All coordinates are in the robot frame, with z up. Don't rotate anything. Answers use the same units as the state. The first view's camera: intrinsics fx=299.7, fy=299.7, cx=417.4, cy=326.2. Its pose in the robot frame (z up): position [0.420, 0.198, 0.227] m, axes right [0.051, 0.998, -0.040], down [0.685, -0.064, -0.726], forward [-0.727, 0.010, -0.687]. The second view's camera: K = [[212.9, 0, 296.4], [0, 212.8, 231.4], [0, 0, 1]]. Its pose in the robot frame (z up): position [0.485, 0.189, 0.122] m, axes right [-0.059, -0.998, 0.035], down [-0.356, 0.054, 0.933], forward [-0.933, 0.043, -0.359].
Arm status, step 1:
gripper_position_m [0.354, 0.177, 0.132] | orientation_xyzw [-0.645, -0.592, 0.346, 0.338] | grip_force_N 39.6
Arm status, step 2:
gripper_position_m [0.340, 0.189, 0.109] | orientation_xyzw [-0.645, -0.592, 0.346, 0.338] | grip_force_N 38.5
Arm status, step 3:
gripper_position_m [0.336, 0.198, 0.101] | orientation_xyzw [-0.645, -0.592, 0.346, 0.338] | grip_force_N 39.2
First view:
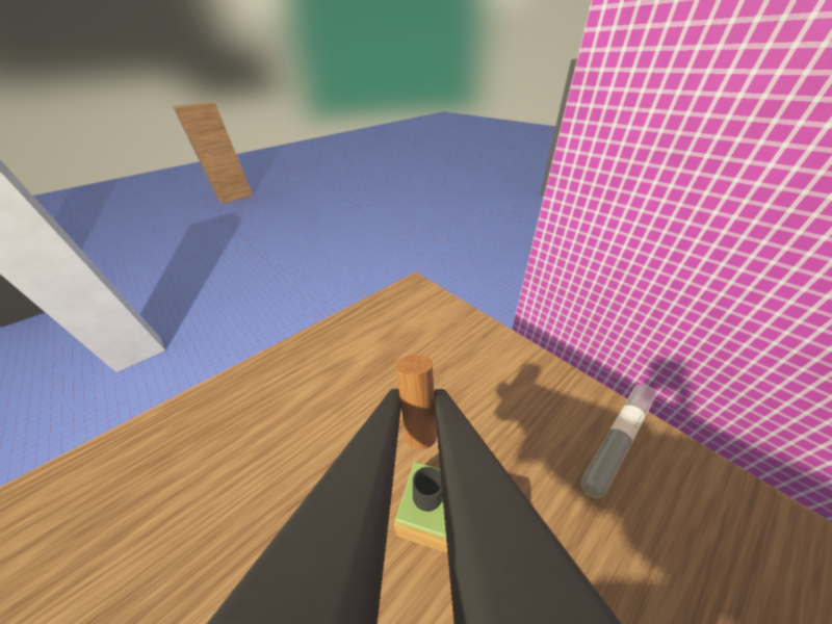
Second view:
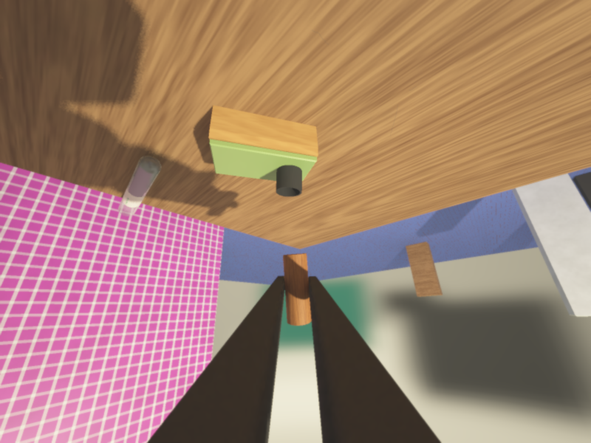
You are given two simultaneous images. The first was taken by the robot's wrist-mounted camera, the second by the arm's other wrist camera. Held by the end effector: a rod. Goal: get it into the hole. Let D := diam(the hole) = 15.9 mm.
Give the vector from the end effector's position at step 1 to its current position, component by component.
[-0.018, 0.021, -0.031]
